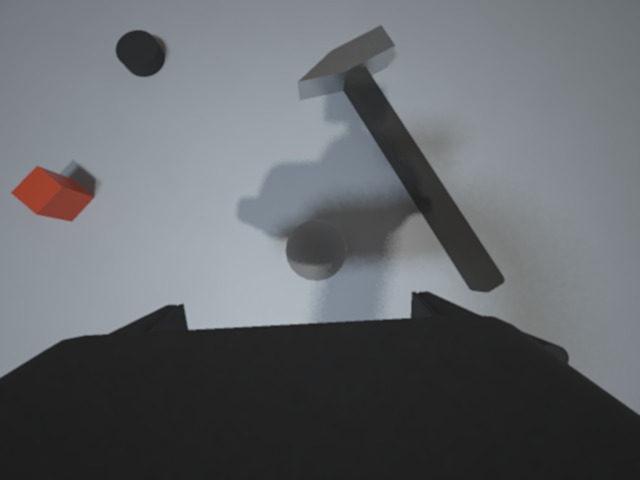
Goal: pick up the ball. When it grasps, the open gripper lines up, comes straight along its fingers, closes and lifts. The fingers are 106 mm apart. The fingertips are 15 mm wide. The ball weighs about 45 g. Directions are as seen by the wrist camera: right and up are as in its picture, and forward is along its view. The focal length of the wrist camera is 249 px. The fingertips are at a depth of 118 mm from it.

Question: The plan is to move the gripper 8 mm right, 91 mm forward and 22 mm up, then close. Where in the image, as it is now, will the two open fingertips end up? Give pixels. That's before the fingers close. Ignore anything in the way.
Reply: [254, 257] and [380, 251]

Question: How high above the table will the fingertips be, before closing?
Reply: 32 mm

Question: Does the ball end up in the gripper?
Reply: Yes.
